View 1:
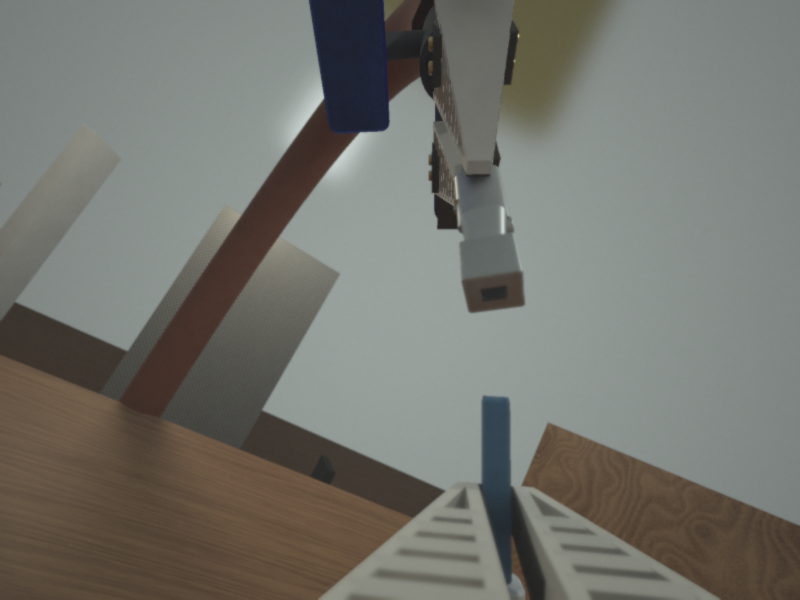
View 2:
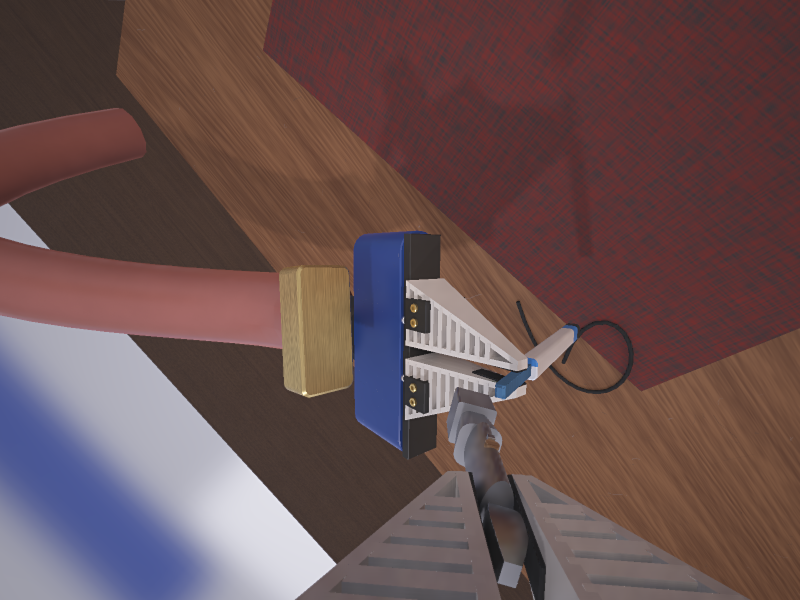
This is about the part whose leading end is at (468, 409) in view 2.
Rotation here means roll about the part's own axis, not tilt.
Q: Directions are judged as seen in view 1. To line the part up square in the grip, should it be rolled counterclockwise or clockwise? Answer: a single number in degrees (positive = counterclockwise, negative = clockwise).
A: -13

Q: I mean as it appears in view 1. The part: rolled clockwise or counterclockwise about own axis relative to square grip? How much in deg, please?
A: Counterclockwise, 13°

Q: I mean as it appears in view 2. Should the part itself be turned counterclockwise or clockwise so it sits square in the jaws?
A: Counterclockwise

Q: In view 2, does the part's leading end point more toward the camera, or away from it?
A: Away

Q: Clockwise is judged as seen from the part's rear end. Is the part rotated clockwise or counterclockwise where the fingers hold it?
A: Clockwise
